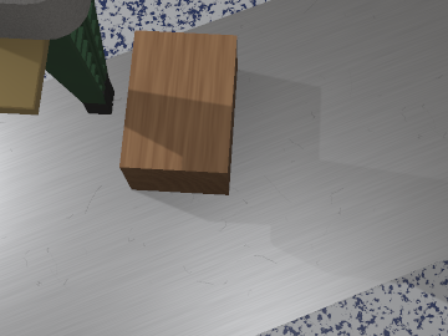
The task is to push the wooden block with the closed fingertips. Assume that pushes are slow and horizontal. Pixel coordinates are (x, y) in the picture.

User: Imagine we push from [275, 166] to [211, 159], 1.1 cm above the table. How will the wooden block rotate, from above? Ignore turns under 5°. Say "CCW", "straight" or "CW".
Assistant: CW
